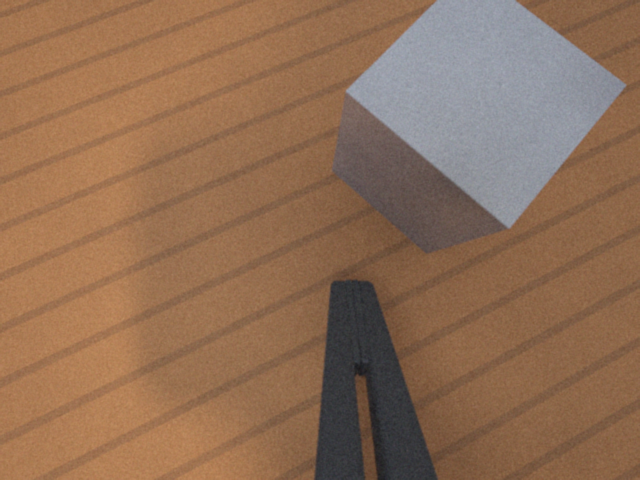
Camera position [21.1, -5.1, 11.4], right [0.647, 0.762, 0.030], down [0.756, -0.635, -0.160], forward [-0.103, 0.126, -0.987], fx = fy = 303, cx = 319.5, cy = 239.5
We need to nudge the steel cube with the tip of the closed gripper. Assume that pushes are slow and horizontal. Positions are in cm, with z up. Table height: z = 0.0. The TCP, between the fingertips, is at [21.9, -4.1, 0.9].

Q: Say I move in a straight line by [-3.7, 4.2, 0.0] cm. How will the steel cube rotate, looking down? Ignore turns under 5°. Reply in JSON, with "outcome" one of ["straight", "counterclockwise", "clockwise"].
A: {"outcome": "clockwise"}
